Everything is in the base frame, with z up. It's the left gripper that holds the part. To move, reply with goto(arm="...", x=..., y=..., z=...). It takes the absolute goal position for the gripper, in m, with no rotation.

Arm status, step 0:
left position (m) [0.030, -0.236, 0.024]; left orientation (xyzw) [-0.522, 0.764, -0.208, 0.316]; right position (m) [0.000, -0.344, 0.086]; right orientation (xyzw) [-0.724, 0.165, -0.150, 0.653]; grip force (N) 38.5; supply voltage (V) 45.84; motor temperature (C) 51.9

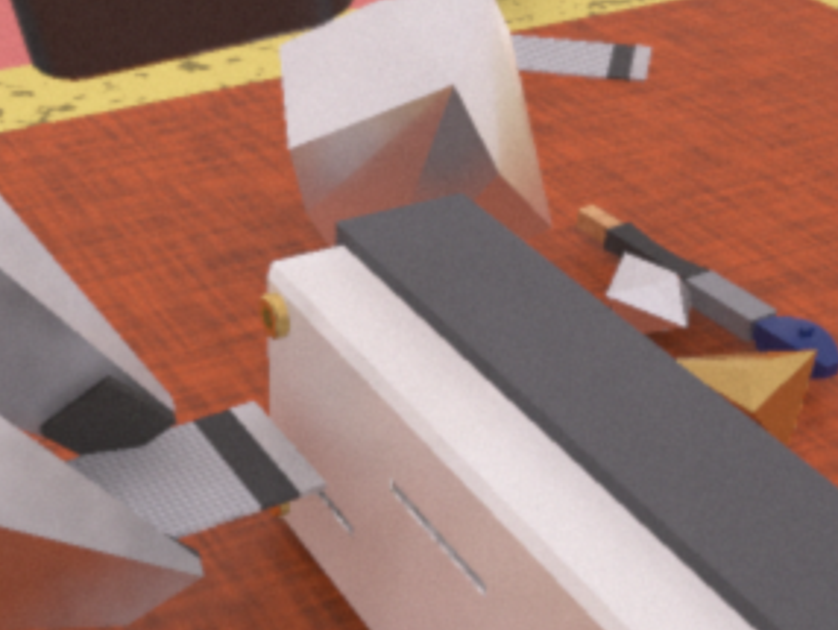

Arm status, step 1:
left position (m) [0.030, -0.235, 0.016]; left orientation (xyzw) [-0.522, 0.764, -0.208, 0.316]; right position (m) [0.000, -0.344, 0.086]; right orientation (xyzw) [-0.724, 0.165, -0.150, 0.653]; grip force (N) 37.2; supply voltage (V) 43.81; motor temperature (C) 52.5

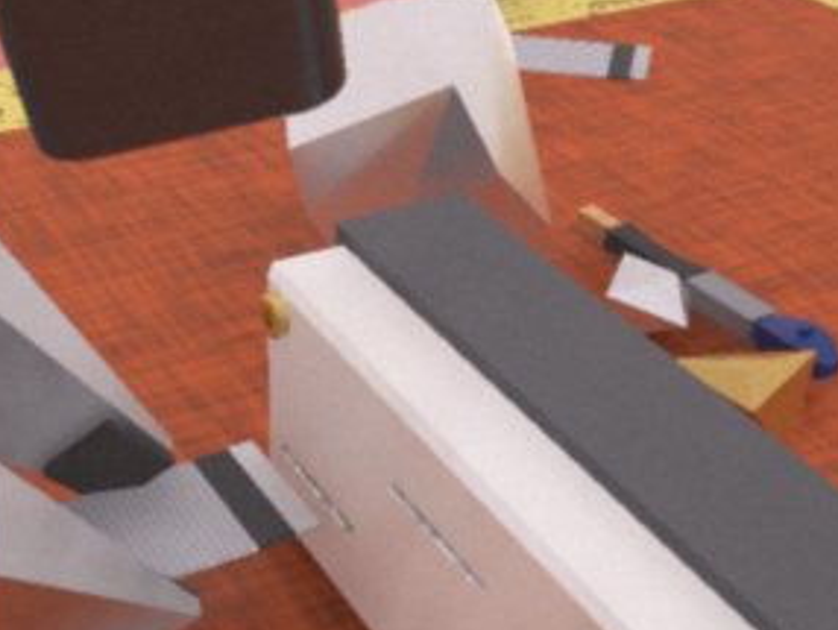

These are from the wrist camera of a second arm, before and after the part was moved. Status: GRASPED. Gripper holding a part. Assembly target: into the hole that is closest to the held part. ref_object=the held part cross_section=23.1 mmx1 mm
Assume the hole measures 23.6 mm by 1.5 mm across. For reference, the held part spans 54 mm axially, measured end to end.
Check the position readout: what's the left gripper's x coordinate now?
0.030
